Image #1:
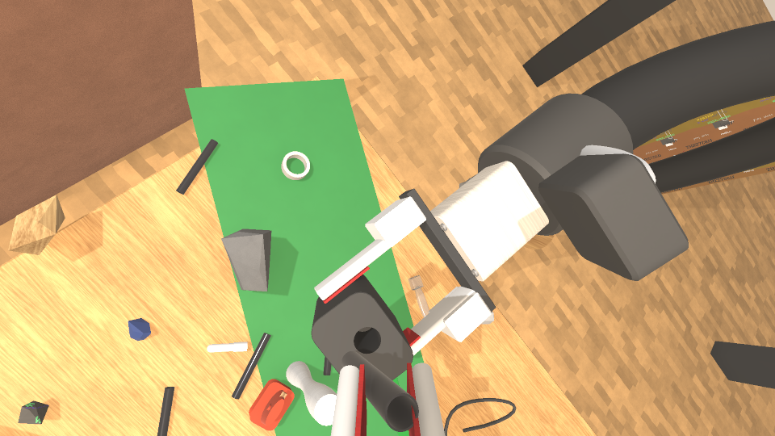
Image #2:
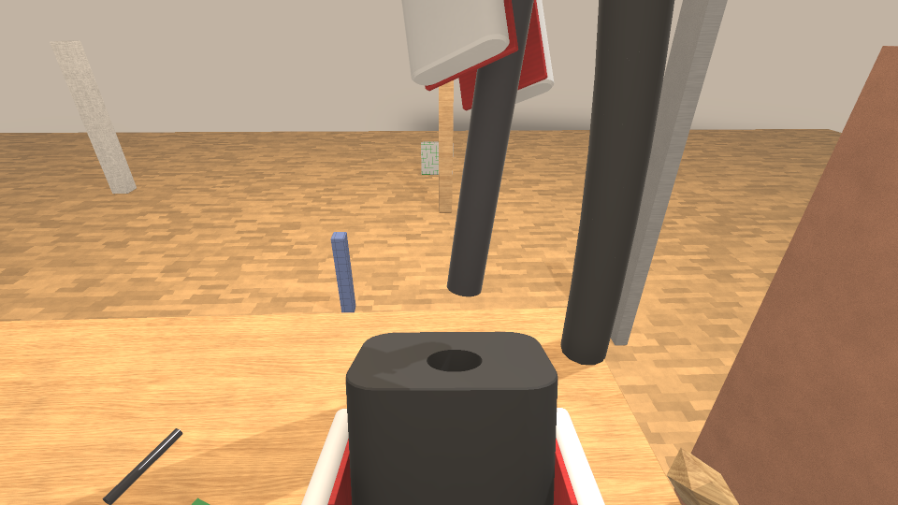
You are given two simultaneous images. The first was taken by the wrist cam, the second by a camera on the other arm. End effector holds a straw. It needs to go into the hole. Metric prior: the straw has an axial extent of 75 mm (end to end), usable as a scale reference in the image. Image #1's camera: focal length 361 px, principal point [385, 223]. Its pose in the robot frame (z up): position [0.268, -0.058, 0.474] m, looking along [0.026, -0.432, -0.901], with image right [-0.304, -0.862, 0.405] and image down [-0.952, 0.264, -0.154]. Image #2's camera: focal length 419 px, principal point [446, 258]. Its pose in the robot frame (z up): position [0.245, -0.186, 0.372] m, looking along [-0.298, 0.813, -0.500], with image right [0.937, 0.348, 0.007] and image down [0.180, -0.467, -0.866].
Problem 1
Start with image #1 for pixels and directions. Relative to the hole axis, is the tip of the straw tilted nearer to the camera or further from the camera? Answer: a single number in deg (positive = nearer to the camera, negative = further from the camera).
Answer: -13.9
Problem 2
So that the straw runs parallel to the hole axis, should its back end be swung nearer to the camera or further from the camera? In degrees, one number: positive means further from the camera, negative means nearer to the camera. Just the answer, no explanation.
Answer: 13.9
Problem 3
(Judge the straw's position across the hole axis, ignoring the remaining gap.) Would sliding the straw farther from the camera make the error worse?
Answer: Yes
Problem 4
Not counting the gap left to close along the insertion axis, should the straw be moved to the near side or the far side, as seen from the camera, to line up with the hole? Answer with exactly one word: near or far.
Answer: near
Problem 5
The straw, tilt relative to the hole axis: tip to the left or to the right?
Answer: Left
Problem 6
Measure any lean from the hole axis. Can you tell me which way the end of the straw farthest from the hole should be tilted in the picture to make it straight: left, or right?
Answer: Left
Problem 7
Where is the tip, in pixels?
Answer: [351, 361]
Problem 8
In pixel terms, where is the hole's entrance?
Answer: [367, 340]
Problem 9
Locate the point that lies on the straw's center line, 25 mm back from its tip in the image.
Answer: [362, 372]
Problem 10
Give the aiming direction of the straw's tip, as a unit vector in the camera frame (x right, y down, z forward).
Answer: [-0.26, 0.19, 0.95]
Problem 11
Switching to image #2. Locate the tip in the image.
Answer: [464, 287]
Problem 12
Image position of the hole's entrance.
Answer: [454, 360]
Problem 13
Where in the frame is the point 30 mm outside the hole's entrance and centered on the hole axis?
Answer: [453, 240]
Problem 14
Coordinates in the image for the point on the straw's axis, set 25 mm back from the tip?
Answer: [478, 196]
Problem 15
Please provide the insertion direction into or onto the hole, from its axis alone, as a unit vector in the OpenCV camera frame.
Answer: [0.01, 0.99, 0.16]
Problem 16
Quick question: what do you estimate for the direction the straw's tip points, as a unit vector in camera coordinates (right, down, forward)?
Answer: [-0.12, 0.90, 0.41]
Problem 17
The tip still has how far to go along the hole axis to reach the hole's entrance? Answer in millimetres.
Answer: 16 mm
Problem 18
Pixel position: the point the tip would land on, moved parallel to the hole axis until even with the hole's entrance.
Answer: [464, 347]
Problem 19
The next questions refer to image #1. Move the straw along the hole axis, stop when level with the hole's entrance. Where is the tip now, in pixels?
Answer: [350, 346]
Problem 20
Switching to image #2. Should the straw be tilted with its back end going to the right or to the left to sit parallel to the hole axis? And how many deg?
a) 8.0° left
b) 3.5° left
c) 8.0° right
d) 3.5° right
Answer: a
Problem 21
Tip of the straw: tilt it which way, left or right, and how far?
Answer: 8.0° to the right
